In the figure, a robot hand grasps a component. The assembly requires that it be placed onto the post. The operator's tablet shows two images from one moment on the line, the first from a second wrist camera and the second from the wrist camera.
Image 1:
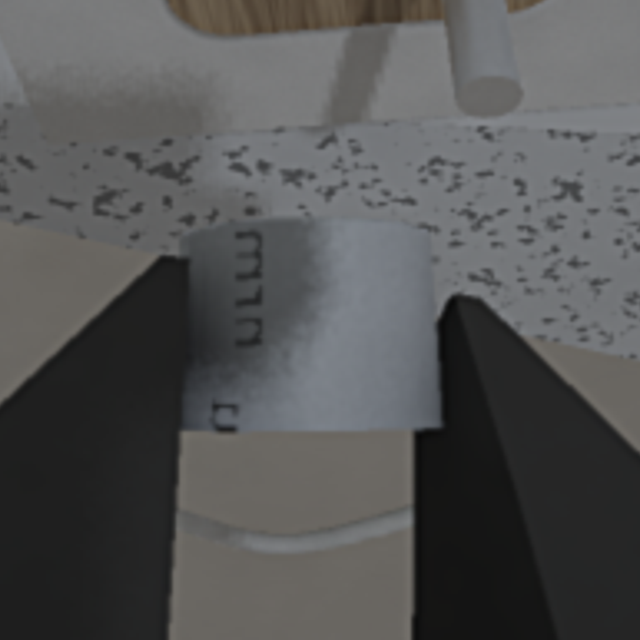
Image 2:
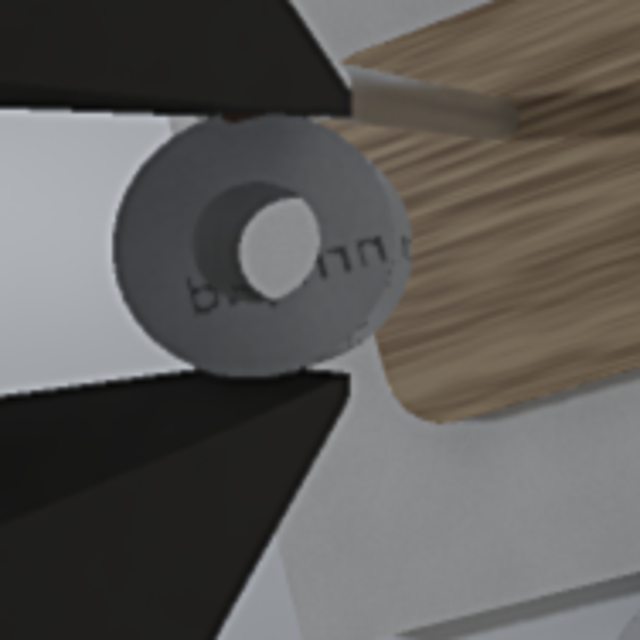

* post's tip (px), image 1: (489, 97)
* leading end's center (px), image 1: (305, 236)
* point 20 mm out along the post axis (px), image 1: (516, 262)
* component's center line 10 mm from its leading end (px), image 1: (306, 342)
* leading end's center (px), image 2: (294, 250)
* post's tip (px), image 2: (324, 90)
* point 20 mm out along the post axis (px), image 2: (214, 72)
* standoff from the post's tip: 0.0153 m
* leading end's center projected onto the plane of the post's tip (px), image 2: (371, 245)
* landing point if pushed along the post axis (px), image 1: (304, 114)
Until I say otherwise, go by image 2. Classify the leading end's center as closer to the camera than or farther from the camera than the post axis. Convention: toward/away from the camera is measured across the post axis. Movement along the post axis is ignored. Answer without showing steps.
closer
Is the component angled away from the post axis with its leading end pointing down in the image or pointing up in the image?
down
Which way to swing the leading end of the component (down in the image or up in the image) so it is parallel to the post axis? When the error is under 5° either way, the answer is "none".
up
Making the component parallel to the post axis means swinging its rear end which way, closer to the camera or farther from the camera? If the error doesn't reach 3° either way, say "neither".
farther
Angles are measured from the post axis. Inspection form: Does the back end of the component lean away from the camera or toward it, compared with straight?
The back end leans 23° toward the camera.
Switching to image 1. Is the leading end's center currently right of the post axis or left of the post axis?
left
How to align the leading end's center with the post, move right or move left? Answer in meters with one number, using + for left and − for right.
-0.0201
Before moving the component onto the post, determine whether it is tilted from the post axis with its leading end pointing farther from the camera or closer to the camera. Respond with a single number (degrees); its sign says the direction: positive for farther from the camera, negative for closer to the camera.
-24
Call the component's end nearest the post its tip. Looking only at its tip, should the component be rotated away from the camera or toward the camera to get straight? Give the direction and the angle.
Away from the camera, 24°
